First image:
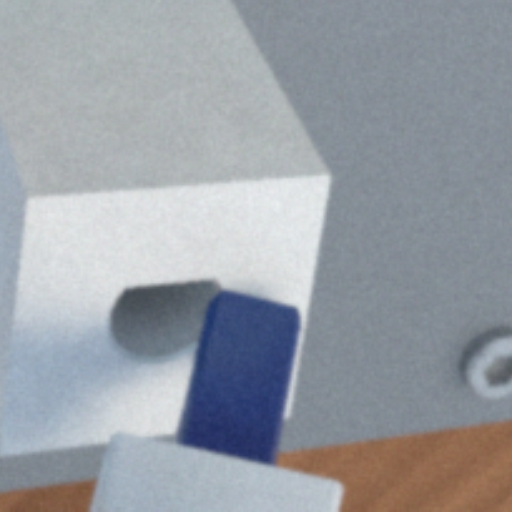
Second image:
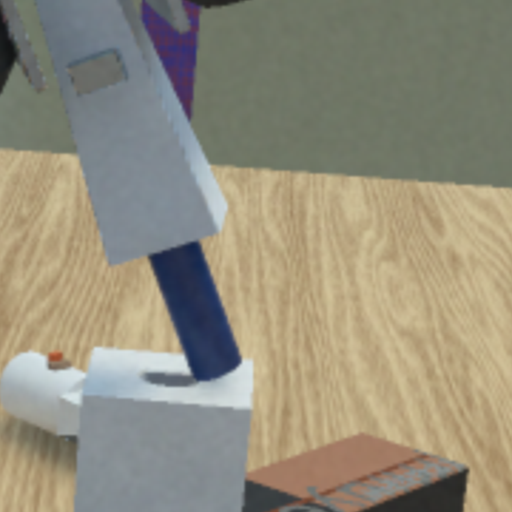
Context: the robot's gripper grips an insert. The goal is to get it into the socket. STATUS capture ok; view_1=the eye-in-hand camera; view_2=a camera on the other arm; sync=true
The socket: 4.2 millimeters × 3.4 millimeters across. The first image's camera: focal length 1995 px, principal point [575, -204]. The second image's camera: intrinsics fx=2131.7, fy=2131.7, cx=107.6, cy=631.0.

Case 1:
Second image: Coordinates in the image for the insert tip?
[217, 369]
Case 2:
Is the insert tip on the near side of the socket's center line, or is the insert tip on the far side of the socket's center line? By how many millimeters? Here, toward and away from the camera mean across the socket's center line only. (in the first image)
1.3 mm to the far side
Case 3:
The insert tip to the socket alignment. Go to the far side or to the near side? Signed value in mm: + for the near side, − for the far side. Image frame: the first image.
1.3
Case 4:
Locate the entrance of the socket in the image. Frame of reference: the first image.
[166, 314]
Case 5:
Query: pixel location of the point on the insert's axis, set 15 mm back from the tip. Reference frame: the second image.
[143, 168]
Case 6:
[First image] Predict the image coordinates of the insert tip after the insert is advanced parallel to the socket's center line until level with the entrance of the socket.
[248, 304]
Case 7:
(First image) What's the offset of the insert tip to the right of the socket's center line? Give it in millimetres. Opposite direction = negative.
2.9
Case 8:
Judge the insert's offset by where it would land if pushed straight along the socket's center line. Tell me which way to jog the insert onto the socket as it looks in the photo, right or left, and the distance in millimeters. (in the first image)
Left, 2.9 millimeters
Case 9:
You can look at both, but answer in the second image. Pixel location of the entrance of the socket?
[170, 376]
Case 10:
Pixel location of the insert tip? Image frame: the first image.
[254, 317]
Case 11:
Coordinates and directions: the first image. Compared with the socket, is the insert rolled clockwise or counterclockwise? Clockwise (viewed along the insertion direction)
clockwise
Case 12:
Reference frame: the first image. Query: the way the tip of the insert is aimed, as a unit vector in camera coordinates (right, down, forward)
[0.00, -0.43, 0.90]
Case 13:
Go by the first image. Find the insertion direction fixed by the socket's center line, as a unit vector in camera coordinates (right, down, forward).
[-0.41, -0.39, 0.82]
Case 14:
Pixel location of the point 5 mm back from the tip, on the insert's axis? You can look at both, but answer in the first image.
[234, 409]
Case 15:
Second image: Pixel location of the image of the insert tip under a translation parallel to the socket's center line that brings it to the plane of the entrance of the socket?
[216, 380]
